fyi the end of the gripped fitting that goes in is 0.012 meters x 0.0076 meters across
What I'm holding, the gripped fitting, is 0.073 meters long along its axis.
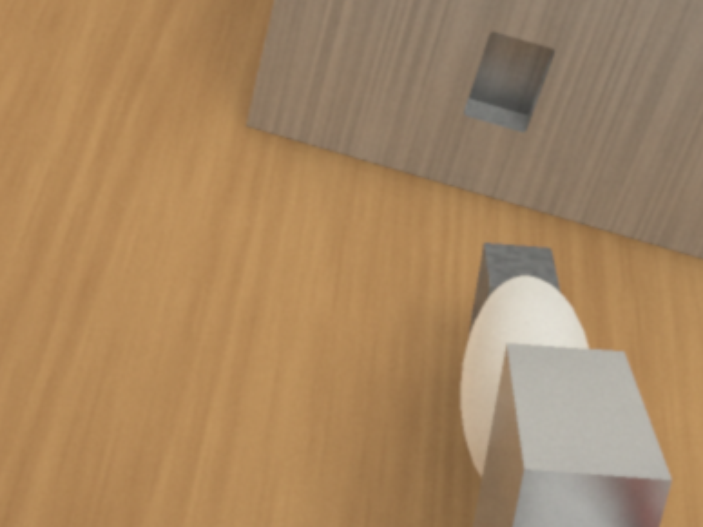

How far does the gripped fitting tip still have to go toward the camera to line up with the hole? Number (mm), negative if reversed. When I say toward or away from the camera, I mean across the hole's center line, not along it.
6.6
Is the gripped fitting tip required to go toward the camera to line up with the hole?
yes
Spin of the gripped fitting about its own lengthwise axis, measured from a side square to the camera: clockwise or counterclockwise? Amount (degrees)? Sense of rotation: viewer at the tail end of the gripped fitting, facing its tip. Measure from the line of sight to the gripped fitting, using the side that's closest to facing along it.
16° clockwise
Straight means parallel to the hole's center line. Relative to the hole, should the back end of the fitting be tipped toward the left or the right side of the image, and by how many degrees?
Toward the left side, 10 degrees
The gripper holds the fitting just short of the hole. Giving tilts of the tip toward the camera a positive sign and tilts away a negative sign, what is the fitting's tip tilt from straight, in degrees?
-6°
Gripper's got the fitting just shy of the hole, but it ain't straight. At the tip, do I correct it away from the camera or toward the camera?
Toward
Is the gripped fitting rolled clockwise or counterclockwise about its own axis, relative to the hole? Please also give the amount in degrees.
8° counterclockwise
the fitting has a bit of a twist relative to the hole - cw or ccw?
ccw
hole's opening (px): [508, 83]
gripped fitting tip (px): [509, 288]
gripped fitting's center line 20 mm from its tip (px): [526, 393]
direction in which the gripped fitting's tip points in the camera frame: [0.03, -0.55, 0.83]
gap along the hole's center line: 32.9 mm
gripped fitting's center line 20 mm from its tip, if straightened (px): [489, 404]
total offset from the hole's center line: 8.0 mm
